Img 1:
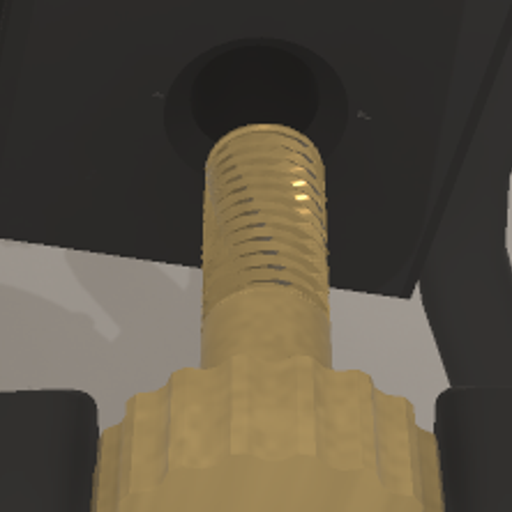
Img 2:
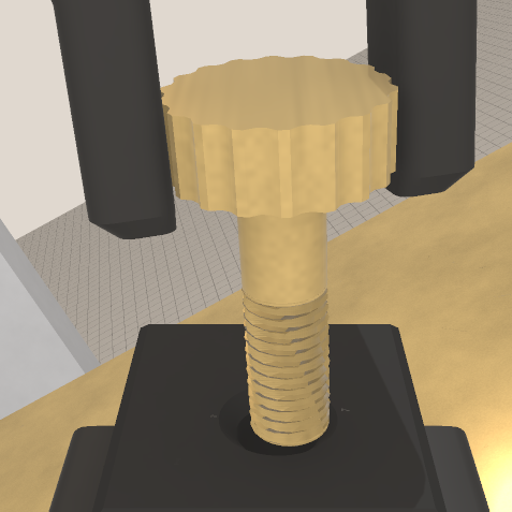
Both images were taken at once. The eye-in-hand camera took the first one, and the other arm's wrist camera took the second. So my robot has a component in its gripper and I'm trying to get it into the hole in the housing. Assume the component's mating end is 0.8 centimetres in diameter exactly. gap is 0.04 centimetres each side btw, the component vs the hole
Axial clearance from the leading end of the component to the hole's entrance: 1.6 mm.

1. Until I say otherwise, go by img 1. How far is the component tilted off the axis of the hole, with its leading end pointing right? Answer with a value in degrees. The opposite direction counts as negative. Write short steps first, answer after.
Leading end at (264, 166)
20 mm back along its center line: (266, 383)
If it were straight, that would be at (285, 374)
The difference has a component of 19.5 px left
At about 17.3 px/mm, that's 19.5 / 17.3 = 1.1 mm
Its tail end leans asin(1.1 / 20) = 3° that way, so its leading end points right
Answer: 3
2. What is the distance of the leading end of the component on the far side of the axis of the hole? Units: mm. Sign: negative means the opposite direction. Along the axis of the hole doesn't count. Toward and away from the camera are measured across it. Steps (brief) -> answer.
Img 1: leading end at (264, 166), hole at (256, 114)
Img 2: leading end at (290, 422), hole at (278, 417)
Let g be the gap along the axis, d the offset away from img 1's camera, and s the offset to the right in img 1
s ≈ 0.2 mm
In img 1 it looks 3.5 mm out along the axis: 0.58 g + 0.81 d = 3.5
In img 2 it looks -0.4 mm out along the axis: 0.81 g - 0.56 d + 0.19 s = -0.4
Solving: g = 1.6 mm, d = 3.1 mm
Answer: 3.1
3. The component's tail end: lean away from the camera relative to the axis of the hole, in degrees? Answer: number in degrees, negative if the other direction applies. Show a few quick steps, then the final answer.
Leading end at (264, 166)
20 mm back along its center line: (266, 383)
If it were straight, that would be at (285, 374)
The difference has a component of 7.7 px away from the camera
At about 12.55 px/mm, that's 7.7 / 12.55 = 0.6 mm
Its tail end leans asin(0.6 / 20) = 2° that way, so its leading end points toward the camera
Answer: 2
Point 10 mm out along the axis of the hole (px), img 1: (265, 208)
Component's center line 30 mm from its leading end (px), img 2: (278, 135)
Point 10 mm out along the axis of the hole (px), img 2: (278, 334)
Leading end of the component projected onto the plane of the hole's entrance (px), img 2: (290, 435)
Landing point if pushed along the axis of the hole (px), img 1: (263, 152)
